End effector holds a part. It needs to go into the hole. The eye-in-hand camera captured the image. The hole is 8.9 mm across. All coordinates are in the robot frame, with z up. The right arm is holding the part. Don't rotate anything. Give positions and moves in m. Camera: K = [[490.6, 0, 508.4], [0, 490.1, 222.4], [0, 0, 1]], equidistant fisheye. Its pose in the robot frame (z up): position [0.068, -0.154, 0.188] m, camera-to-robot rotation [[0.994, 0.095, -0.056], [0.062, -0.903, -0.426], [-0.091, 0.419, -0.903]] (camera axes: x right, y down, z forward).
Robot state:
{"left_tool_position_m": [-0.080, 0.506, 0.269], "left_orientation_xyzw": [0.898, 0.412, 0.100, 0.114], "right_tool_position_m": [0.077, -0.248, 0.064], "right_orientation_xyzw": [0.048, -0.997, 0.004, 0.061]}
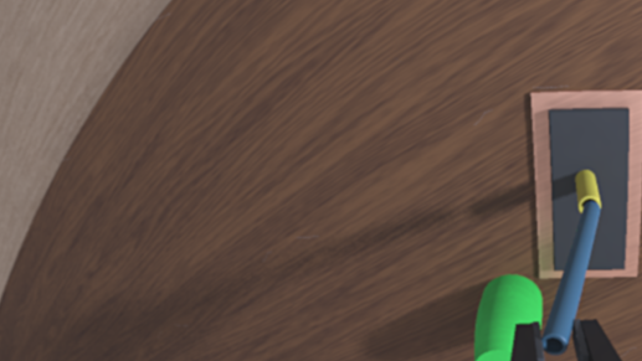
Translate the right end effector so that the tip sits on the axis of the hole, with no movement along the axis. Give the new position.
[0.077, -0.252, 0.064]
